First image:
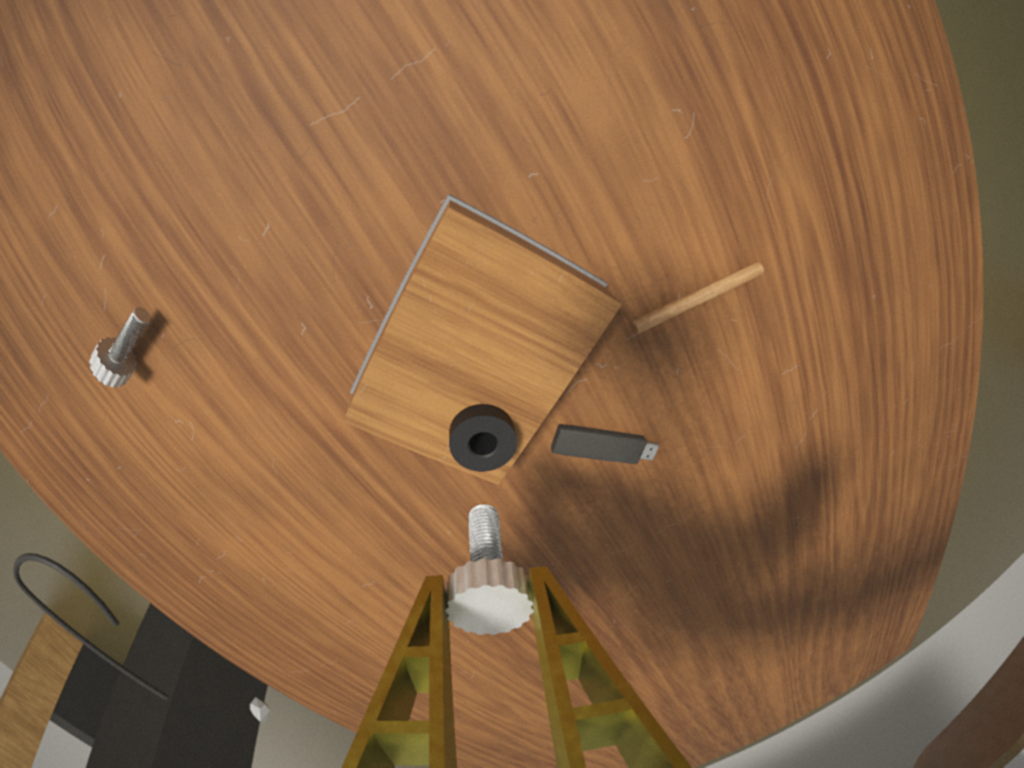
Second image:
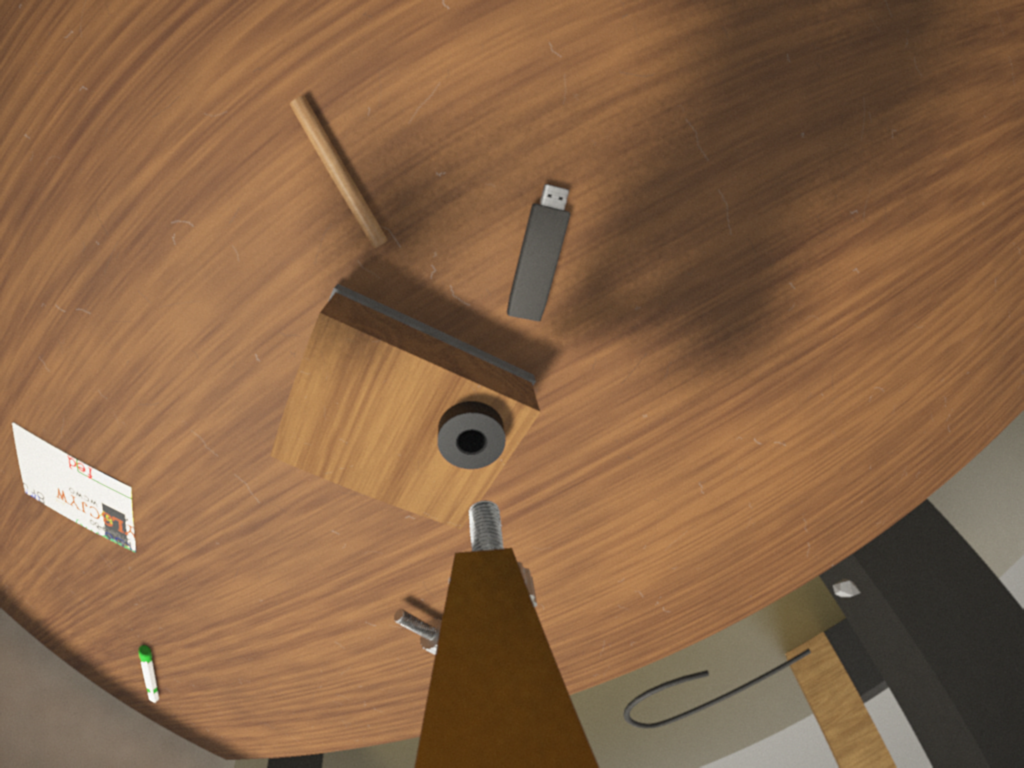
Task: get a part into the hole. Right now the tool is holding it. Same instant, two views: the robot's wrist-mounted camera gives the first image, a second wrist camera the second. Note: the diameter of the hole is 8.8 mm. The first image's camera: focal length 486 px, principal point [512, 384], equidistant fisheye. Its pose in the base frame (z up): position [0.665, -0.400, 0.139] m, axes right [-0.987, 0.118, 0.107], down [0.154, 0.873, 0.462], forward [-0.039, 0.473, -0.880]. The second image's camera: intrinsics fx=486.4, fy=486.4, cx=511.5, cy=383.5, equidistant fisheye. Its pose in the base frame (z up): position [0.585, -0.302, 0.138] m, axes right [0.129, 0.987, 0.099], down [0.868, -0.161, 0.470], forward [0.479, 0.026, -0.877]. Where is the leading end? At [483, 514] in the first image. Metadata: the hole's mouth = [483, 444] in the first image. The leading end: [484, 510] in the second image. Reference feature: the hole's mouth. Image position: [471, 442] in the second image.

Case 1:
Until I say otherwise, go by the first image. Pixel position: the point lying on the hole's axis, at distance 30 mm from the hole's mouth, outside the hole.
[490, 509]
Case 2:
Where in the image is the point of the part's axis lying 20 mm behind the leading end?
[487, 571]
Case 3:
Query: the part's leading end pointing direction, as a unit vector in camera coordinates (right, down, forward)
[-0.08, -0.46, 0.88]
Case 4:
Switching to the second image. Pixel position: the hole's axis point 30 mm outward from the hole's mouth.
[475, 508]
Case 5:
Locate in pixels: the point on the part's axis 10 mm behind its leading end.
[486, 537]
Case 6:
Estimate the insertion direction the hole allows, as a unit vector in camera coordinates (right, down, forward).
[-0.10, -0.47, 0.88]
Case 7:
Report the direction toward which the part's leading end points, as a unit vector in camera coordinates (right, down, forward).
[-0.10, -0.49, 0.87]
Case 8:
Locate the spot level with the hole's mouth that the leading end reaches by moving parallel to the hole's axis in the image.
[479, 446]
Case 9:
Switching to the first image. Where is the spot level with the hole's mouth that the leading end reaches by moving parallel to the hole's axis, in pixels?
[478, 451]
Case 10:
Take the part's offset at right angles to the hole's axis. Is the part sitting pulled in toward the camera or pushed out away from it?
Pushed out away from the camera, 2.3 mm.
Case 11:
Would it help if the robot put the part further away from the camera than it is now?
No
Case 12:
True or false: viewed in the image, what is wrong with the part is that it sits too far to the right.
False
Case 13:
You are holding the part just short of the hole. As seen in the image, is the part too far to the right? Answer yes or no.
No
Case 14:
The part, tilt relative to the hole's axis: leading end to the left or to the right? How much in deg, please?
1 degree right
